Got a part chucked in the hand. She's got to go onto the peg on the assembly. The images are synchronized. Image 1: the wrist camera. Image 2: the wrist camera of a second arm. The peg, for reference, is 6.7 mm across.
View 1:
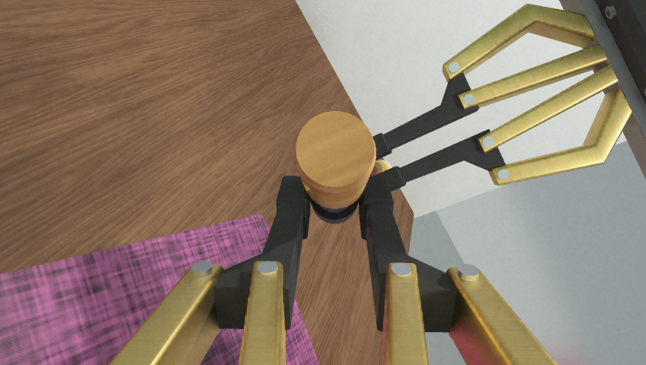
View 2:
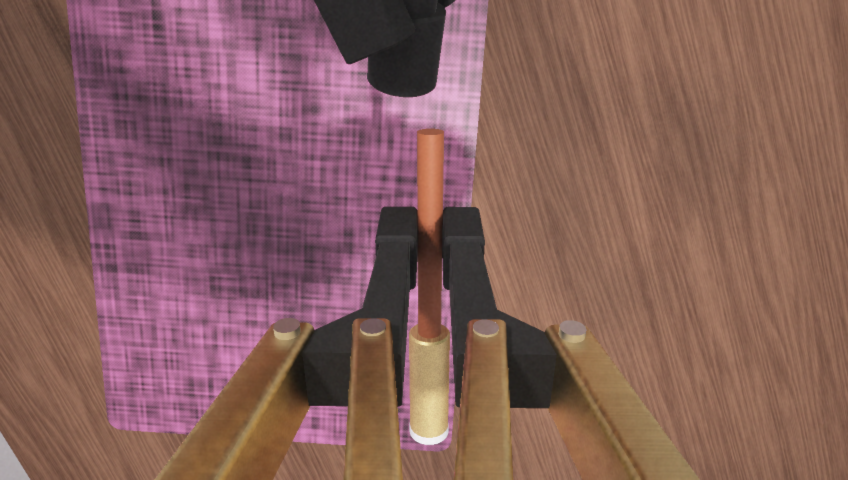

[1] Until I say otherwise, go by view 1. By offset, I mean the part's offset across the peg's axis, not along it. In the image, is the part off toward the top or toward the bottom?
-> Bottom

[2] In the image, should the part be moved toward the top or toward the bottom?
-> Top
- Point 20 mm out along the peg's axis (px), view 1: (338, 177)
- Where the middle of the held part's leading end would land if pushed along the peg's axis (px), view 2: (402, 124)
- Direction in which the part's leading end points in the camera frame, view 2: [-0.11, 0.73, 0.68]
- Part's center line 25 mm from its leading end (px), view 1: (334, 191)
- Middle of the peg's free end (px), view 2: (430, 131)

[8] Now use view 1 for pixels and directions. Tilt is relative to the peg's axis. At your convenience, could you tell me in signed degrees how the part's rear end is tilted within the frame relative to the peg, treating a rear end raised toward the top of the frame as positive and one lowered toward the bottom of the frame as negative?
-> +13°

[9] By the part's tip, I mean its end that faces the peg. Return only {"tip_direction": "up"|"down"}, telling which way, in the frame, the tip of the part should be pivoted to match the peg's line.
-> {"tip_direction": "up"}
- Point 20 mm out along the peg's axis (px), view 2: (431, 46)
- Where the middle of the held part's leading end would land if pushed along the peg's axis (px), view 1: (341, 198)

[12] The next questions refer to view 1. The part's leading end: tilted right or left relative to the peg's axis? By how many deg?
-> 14° left

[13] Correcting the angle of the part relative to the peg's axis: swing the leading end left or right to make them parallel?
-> Right
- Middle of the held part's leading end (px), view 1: (334, 201)
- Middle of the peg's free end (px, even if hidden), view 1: (349, 175)
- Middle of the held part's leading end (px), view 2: (401, 80)
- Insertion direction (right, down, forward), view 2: [0.00, 0.91, 0.42]
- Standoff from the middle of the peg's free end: 11.2 mm
